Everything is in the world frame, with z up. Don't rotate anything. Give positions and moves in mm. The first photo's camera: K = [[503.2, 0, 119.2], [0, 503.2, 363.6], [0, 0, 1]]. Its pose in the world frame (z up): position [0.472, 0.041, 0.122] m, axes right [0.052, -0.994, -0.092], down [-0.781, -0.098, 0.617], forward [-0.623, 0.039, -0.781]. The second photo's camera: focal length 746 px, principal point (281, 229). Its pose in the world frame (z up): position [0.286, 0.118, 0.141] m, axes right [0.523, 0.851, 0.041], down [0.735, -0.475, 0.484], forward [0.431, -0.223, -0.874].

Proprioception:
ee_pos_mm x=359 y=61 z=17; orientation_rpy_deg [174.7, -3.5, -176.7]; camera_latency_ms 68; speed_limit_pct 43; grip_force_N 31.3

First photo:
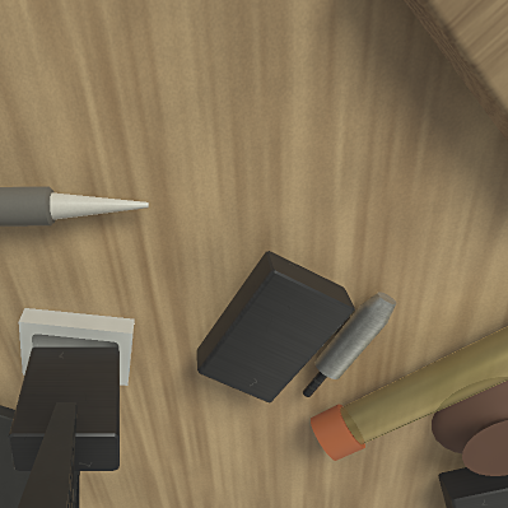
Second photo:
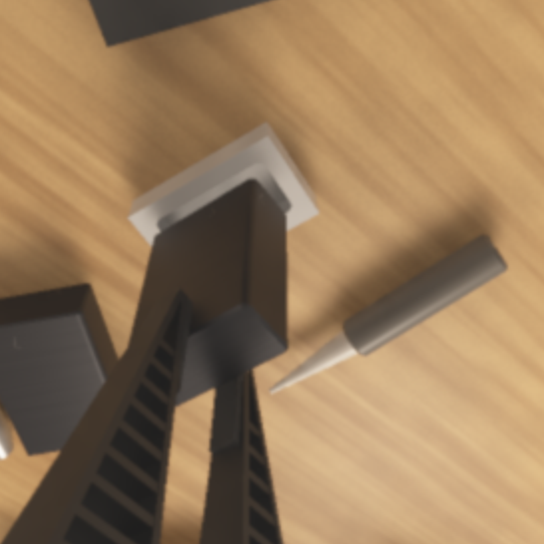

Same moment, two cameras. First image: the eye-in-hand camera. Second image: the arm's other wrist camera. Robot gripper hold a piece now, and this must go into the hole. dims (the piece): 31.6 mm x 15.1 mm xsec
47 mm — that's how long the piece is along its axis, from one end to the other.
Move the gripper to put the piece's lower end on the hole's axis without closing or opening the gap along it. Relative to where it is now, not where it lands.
x=0 y=1 z=0
